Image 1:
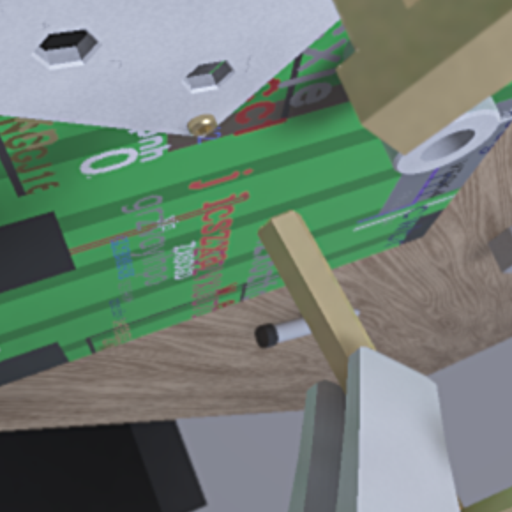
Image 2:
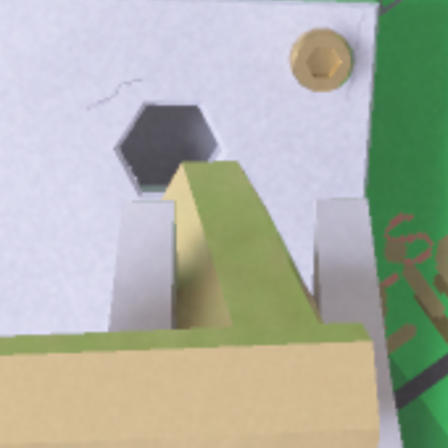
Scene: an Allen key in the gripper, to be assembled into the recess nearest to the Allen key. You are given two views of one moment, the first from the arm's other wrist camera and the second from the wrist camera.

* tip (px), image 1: (277, 221)
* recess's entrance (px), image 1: (208, 77)
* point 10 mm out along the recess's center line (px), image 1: (228, 122)
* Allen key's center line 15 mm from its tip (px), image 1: (316, 292)
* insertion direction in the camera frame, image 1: [-0.40, -0.90, 0.19]
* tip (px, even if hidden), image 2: (210, 208)
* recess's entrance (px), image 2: (171, 150)
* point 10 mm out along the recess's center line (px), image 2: (182, 174)
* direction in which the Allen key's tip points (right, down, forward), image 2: [-0.09, -0.07, 0.99]
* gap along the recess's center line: 31 mm
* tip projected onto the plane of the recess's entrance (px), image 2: (172, 129)
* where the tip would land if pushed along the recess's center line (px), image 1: (216, 78)
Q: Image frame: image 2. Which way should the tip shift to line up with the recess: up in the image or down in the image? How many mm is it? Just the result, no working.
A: 2 mm down
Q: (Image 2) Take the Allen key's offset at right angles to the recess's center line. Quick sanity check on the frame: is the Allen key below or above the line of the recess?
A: Above
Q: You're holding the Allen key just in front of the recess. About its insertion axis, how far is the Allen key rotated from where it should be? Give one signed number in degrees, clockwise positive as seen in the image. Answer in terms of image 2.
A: -4°
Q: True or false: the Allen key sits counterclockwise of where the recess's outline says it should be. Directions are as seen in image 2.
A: True.
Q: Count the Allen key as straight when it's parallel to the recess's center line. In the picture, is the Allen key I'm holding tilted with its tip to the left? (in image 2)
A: No
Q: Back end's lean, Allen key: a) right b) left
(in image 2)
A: b
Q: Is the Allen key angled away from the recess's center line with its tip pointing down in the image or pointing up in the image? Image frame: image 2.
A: down
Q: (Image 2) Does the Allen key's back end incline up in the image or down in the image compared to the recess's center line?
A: up
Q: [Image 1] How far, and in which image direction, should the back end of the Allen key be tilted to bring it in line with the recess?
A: 6° to the left
